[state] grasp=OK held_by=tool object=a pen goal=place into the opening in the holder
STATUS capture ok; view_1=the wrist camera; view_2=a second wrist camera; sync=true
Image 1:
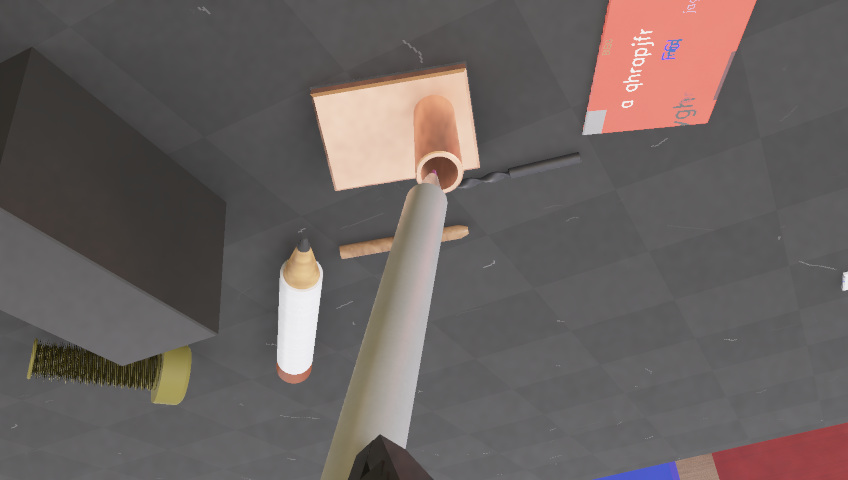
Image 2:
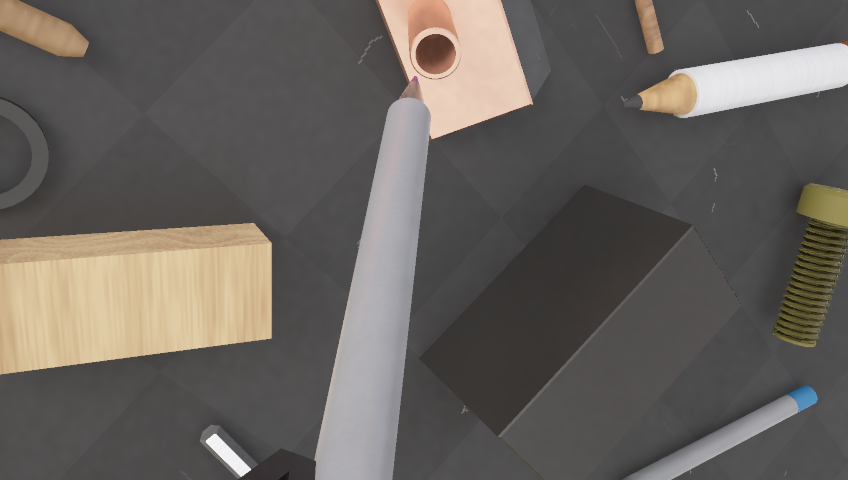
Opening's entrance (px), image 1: [439, 173]
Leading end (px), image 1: [433, 171]
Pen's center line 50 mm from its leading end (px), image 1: [414, 253]
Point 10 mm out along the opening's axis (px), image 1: [440, 190]
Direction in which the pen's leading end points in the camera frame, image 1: [0.09, -0.42, 0.90]
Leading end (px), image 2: [415, 77]
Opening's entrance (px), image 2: [435, 54]
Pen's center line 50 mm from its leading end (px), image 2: [398, 183]
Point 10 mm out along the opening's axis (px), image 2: [437, 64]
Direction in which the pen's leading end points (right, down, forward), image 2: [0.06, -0.59, 0.81]
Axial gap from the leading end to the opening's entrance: 10.6 mm
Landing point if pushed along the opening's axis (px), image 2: [414, 66]
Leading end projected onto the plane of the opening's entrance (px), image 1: [432, 154]

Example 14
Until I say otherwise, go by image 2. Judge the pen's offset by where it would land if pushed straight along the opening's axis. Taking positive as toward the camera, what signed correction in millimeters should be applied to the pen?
+2.3 mm

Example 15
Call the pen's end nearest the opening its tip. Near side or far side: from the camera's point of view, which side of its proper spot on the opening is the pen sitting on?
Far side

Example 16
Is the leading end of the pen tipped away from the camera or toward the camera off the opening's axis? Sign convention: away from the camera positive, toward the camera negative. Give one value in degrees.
-7

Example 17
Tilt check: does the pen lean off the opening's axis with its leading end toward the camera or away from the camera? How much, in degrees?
Toward, 7°

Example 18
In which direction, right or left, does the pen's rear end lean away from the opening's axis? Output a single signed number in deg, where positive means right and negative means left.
-6
